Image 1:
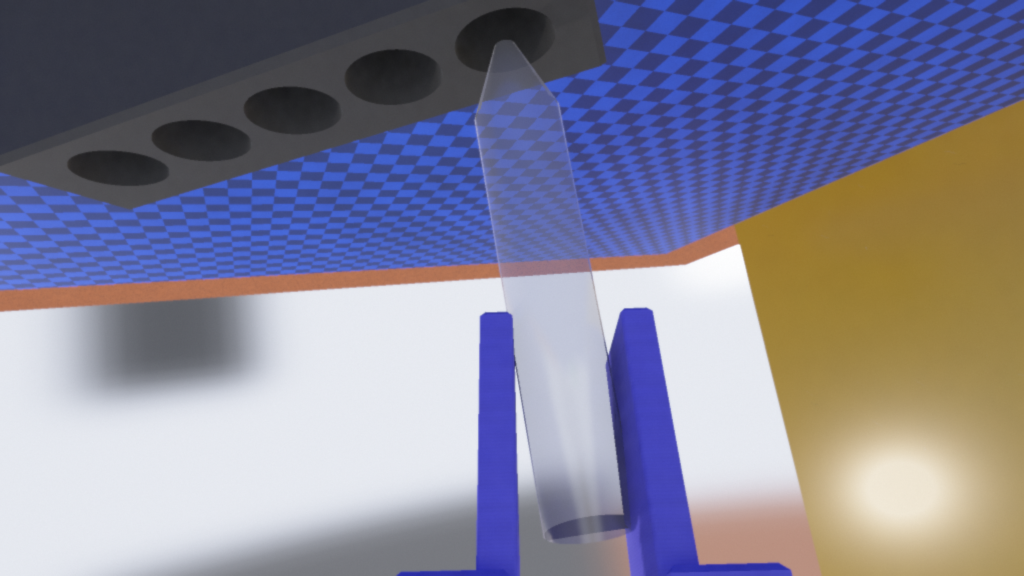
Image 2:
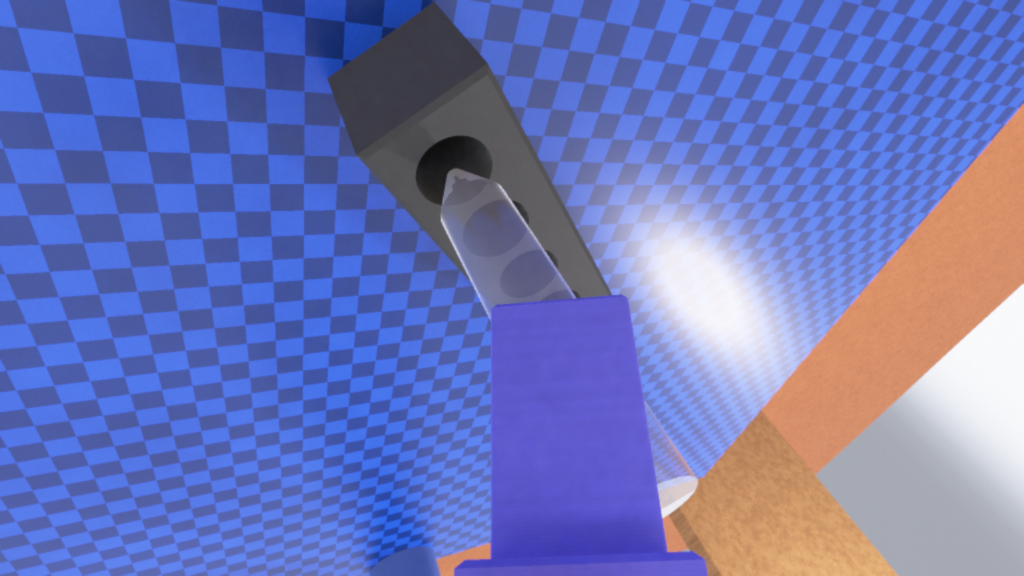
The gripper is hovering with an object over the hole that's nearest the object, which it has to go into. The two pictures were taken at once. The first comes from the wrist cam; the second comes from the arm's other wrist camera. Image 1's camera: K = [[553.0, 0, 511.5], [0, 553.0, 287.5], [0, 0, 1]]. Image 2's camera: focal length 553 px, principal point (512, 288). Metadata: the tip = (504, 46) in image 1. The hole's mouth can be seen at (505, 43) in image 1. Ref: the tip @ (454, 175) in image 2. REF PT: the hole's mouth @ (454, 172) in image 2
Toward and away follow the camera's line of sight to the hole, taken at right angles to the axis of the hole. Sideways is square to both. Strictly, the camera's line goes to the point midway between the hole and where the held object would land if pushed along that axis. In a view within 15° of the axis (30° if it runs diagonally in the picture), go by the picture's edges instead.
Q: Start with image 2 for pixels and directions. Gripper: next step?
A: It's lined up and straight, so guide it straight in.
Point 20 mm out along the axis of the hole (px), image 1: (521, 129)
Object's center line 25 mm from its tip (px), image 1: (524, 155)
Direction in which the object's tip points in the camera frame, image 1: [-0.16, -0.97, 0.18]
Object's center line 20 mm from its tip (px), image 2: (480, 219)
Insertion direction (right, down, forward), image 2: [-0.38, -0.66, 0.65]
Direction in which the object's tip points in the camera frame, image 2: [-0.38, -0.66, 0.65]
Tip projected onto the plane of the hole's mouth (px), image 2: (453, 173)
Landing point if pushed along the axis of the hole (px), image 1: (503, 41)
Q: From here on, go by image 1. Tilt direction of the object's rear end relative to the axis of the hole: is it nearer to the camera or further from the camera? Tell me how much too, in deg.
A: 0.0°
